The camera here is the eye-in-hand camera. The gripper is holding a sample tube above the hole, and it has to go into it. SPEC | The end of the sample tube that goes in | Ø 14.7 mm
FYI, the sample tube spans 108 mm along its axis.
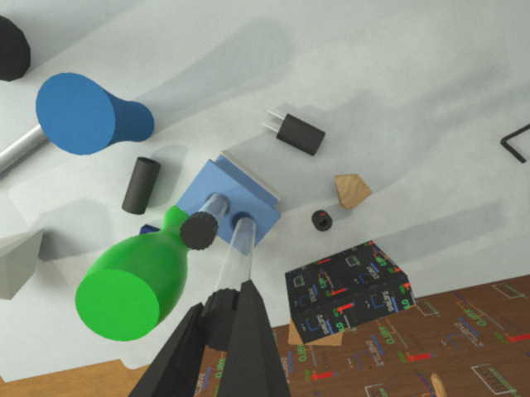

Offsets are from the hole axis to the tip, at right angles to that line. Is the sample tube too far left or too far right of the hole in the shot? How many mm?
Right, 3.5 mm

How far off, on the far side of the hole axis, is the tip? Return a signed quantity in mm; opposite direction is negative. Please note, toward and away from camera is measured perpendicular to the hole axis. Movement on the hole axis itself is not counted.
1.0

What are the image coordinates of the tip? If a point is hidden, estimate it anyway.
[246, 226]

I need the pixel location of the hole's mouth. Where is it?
[242, 223]

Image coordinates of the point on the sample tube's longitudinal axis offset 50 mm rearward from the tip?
[239, 256]

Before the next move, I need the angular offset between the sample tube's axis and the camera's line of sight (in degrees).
20 deg

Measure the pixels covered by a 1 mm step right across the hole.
1.3

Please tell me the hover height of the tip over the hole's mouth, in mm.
1.9 mm

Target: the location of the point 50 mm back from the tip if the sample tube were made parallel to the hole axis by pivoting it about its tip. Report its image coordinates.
[240, 256]

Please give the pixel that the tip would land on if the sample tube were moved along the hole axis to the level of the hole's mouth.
[246, 225]
